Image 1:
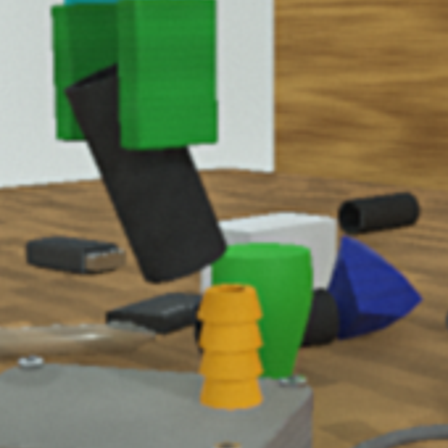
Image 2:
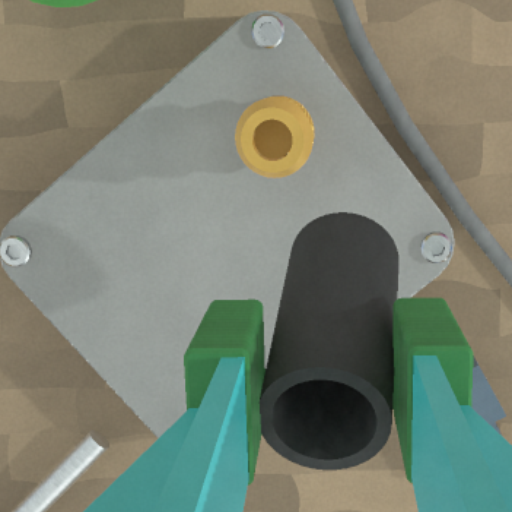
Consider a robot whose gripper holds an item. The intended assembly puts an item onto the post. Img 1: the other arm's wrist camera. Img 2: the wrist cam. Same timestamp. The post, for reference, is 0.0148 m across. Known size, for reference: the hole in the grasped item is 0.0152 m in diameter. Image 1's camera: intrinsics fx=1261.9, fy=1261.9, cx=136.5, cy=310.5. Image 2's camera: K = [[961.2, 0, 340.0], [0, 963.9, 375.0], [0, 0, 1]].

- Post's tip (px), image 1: x=229, y=289
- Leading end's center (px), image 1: x=186, y=263
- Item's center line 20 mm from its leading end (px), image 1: x=151, y=178
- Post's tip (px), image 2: x=272, y=140
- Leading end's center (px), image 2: x=344, y=259
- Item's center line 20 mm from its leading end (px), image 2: x=336, y=324
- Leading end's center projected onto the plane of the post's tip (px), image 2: x=343, y=250
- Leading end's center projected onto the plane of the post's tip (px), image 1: x=187, y=309
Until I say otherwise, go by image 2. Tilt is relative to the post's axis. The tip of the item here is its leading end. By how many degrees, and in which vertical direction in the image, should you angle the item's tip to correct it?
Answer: 21° down
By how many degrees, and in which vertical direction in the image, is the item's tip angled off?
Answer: 21° up
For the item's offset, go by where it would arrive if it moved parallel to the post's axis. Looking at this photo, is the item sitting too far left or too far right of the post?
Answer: It's sitting too far right.
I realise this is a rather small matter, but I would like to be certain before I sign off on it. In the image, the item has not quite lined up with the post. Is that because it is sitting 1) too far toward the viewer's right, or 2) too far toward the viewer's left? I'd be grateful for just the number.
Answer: 1
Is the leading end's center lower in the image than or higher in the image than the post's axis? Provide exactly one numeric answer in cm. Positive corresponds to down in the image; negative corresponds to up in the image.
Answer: 2.01
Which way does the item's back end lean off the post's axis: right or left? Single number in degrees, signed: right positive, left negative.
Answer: -5
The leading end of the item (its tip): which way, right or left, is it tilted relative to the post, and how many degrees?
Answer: Right, 5°
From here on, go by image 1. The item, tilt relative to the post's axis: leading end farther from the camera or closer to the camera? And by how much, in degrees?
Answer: 8° farther
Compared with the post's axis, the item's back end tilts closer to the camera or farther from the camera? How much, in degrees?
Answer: 8° closer
